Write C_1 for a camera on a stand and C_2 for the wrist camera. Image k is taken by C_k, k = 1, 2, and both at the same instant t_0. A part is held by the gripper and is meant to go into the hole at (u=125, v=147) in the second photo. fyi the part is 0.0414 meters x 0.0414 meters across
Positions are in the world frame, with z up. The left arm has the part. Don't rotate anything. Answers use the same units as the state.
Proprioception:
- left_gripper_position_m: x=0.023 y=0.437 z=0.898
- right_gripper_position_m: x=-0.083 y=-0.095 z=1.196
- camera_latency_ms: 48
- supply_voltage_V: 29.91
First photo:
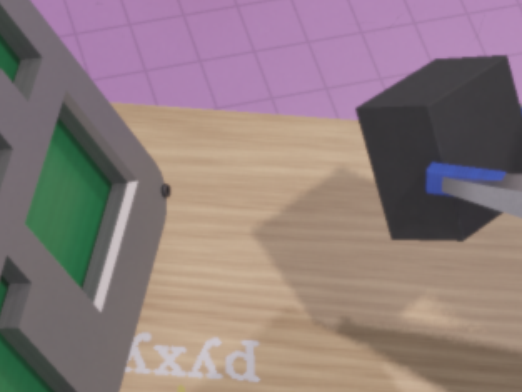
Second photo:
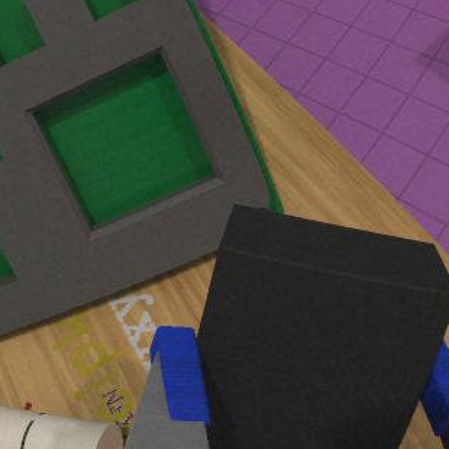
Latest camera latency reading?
48 ms
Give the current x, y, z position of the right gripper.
x=-0.083 y=-0.095 z=1.196
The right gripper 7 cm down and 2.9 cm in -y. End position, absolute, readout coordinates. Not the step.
x=-0.083 y=-0.124 z=1.126
